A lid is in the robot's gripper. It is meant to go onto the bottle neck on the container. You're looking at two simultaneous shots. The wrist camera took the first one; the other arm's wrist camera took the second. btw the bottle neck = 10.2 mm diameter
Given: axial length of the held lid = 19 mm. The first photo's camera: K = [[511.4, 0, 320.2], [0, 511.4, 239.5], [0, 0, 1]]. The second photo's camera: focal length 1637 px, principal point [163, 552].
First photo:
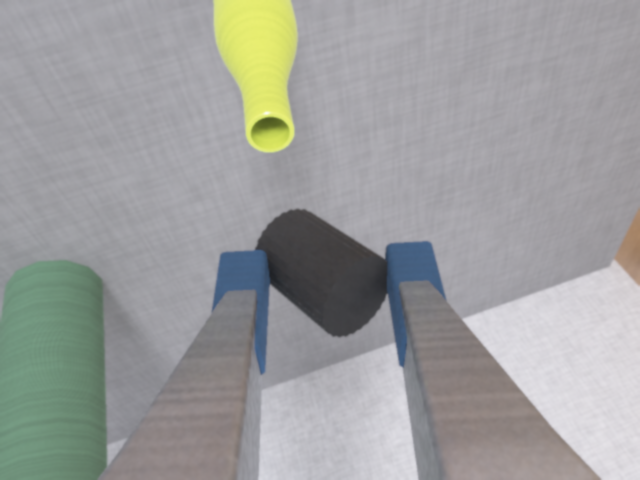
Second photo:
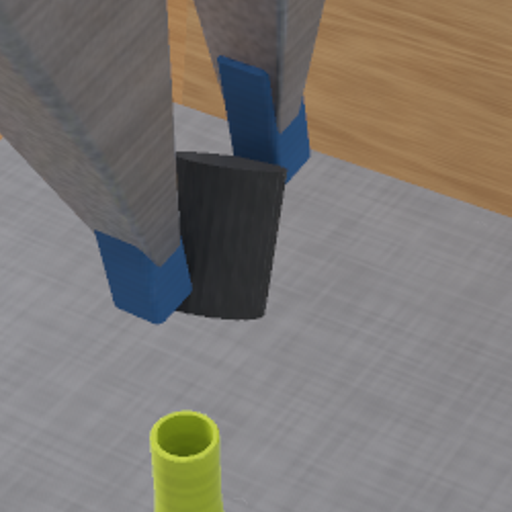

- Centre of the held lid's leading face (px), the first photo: [288, 245]
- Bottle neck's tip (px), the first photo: [270, 133]
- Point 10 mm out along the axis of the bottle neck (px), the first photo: [274, 163]
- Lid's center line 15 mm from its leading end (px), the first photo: [342, 285]
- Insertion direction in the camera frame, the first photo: [-0.15, -0.73, 0.66]
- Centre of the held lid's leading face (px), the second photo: [209, 306]
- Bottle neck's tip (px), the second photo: [184, 435]
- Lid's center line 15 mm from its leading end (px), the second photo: [225, 191]
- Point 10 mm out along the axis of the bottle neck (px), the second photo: [181, 387]
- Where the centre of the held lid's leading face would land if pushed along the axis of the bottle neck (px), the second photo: [214, 447]
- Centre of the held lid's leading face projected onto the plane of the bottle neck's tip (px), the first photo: [274, 151]
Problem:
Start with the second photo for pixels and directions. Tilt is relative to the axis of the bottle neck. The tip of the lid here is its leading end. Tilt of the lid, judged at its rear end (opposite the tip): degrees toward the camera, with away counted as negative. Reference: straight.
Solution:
-32°
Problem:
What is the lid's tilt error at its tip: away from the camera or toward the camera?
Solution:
The tip is off by 32° toward the camera.
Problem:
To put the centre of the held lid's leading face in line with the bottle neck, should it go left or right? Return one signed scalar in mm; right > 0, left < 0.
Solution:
-4.2
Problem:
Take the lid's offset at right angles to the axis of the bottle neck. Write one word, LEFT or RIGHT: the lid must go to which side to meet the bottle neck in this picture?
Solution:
LEFT
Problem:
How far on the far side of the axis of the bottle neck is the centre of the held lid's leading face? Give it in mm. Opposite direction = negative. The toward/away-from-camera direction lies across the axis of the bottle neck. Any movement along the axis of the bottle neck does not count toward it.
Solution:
-2.7
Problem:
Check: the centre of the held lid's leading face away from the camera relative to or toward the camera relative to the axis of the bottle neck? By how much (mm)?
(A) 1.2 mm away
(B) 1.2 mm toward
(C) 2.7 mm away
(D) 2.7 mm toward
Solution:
D
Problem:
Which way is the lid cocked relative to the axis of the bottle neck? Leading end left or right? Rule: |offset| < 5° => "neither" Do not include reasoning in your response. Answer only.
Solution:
Left
